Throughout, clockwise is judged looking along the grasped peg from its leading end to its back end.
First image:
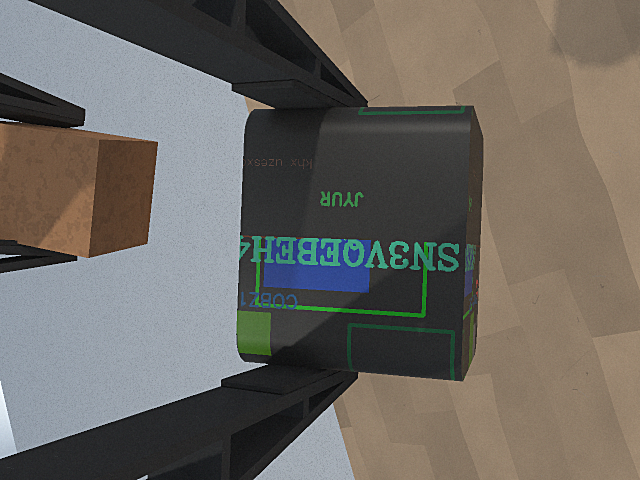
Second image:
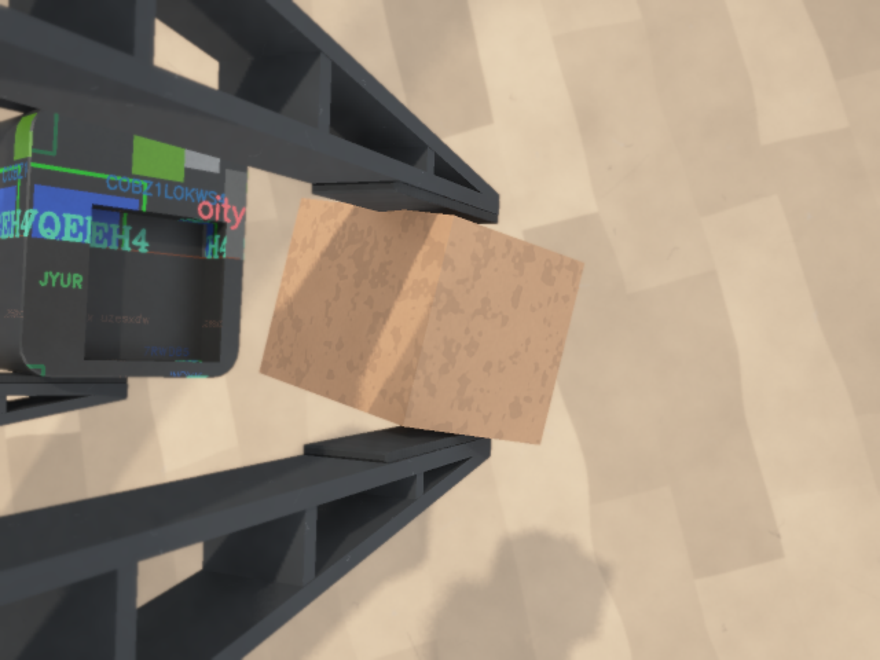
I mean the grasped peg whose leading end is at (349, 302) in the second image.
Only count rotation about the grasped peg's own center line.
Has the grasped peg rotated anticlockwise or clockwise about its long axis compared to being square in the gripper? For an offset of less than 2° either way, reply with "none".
anticlockwise
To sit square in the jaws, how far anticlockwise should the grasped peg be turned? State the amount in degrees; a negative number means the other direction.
-9
